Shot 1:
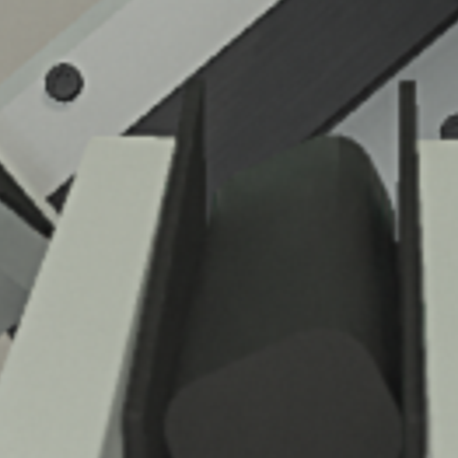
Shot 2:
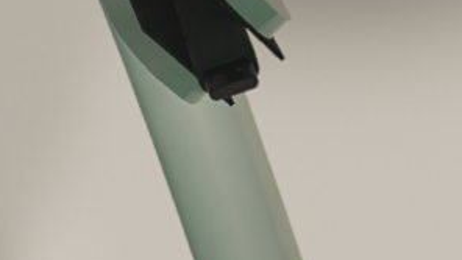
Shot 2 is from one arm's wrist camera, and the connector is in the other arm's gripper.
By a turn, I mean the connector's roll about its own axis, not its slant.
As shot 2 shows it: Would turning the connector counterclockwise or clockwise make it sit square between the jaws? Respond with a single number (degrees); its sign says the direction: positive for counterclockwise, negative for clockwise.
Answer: 26
